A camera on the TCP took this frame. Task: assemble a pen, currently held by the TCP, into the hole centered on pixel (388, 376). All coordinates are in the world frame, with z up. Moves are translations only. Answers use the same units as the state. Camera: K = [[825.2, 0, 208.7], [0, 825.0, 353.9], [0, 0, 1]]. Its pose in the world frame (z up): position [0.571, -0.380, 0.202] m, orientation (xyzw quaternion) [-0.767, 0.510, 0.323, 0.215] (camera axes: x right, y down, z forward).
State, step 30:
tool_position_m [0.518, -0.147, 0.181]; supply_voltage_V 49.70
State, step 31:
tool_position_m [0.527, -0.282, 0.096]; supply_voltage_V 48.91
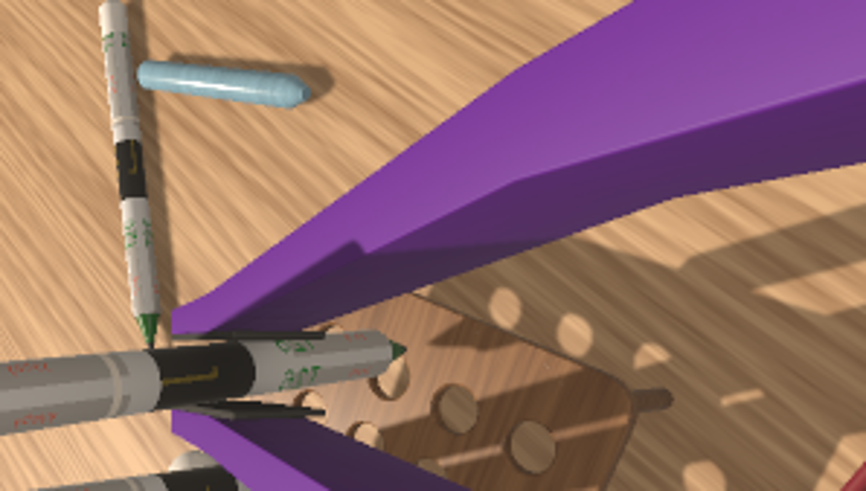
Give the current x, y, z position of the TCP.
[0.527, -0.282, 0.096]
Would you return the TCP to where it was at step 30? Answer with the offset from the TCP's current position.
[-0.009, 0.135, 0.085]
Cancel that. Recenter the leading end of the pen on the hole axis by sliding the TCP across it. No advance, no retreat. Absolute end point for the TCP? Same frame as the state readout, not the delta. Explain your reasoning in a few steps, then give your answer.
Now at [0.527, -0.282, 0.096]
Move by [-0.009, 0.004, 0.000]
x: 0.527 - 0.009 = 0.518
y: -0.282 + 0.004 = -0.278
z: 0.096 + 0.000 = 0.096
=> [0.518, -0.278, 0.096]
